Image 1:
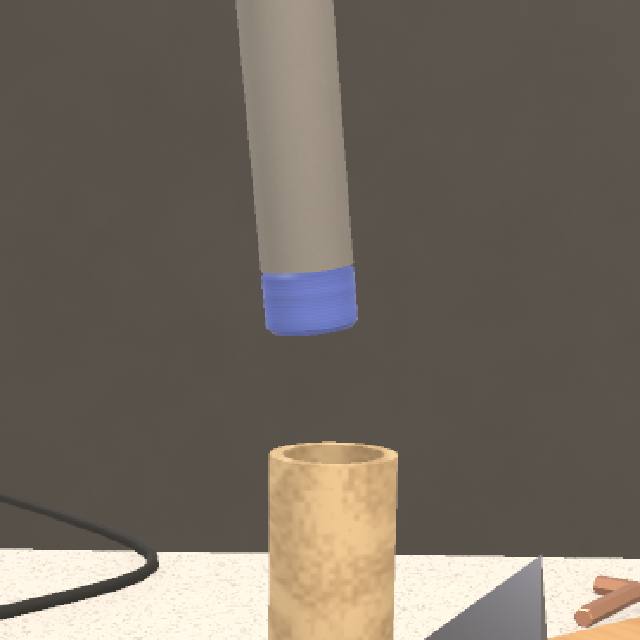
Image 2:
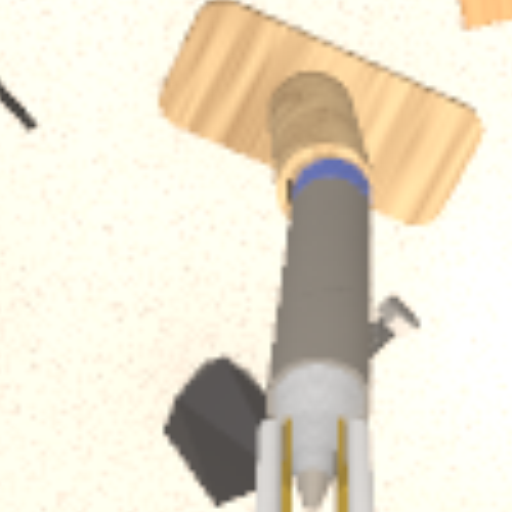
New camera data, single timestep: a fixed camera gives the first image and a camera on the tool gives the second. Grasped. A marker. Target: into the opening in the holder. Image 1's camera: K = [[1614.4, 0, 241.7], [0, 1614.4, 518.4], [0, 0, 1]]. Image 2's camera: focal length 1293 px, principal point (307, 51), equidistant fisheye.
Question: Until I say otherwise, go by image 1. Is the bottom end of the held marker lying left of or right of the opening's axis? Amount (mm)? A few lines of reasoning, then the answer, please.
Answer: Leading end at (312, 328), opening at (333, 453)
Gap along the axis ≈ 22.5 mm
Pushed straight in, it lands at (311, 445)
Its miss has a component of 22.6 px left
Scale that way ≈ 5.3 px/mm
Offset = 22.6 / 5.3 = 4.3 mm
Answer: Left, 4.3 mm

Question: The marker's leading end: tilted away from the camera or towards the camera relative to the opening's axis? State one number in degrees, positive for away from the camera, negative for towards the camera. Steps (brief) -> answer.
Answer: If it were straight, the marker would be seen about 84° from end-on
It's seen about 81° from end-on
Its back end leans 84 - 81 = 3° towards the camera, so its leading end points away from the camera
Answer: 3

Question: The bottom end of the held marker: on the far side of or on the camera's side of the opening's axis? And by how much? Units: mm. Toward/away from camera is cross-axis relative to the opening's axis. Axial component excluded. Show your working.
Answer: Image 1: leading end at (312, 328), opening at (333, 453)
Image 2: leading end at (332, 192), opening at (325, 190)
Let g be the gap along the axis, d the offset away from image 1's camera, and s the offset to the right in image 1
s ≈ -4.3 mm
In image 1 it looks 23.5 mm out along the axis: 0.98 g + 0.19 d = 23.5
In image 2 it looks 0.9 mm out along the axis: 0.4 g - 0.74 d + 0.54 s = 0.9
Solving: g = 22.5 mm, d = 7.8 mm
Answer: Far side, 7.8 mm

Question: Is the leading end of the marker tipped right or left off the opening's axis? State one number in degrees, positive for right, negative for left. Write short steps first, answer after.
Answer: Leading end at (312, 328)
50 mm back along its center line: (288, 53)
If it were straight, that would be at (315, 52)
The difference has a component of 26.4 px left
At about 5.53 px/mm, that's 26.4 / 5.53 = 4.8 mm
Its back end leans asin(4.8 / 50) = 6° that way, so its leading end points right
Answer: 6
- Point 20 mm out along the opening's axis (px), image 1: (335, 346)
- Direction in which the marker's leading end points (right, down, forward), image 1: [0.10, 0.96, 0.26]
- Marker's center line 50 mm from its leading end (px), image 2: (325, 298)
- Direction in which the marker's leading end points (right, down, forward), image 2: [0.04, -0.29, 0.95]
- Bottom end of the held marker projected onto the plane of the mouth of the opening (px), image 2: (324, 155)

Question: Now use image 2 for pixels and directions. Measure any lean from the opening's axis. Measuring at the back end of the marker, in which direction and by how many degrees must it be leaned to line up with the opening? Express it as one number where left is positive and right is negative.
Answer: -6°
